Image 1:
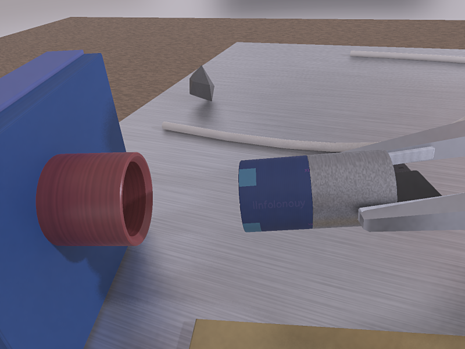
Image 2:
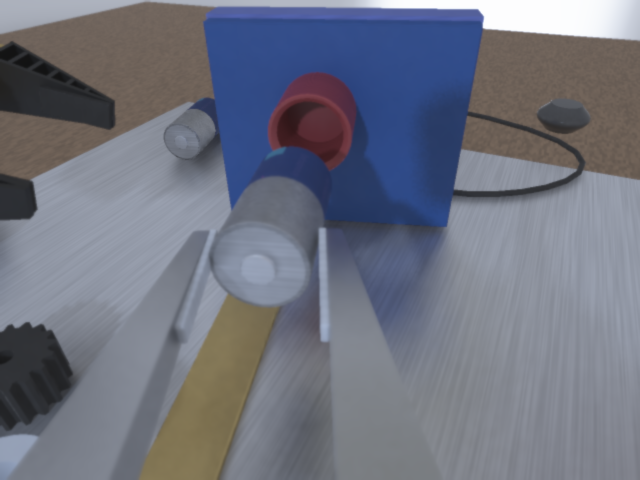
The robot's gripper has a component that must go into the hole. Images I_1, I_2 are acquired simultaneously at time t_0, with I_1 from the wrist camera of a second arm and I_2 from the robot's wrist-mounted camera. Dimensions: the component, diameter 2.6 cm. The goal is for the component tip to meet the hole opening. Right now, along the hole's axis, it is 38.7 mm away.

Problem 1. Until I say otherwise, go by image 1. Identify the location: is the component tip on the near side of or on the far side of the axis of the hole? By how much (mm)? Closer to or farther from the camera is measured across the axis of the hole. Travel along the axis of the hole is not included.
Far side, 0.4 mm
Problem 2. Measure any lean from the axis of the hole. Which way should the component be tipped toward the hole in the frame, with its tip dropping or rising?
rising
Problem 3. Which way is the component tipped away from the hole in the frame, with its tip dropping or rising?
dropping
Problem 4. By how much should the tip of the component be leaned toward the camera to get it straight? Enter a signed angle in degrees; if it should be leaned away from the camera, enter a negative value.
2°
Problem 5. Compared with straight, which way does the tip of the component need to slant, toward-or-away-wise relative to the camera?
Toward the camera
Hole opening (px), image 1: (138, 198)
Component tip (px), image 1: (242, 196)
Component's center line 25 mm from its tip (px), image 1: (312, 191)
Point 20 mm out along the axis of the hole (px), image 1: (191, 198)
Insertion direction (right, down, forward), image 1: [-0.99, 0.02, 0.10]
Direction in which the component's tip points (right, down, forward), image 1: [-0.99, 0.07, 0.14]
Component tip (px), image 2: (294, 182)
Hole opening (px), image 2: (309, 136)
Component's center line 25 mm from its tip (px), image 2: (279, 218)
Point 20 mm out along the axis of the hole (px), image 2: (301, 158)
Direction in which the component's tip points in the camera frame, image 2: [0.13, -0.53, 0.84]
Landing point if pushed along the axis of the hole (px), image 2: (310, 136)
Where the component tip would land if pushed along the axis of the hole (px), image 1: (139, 197)
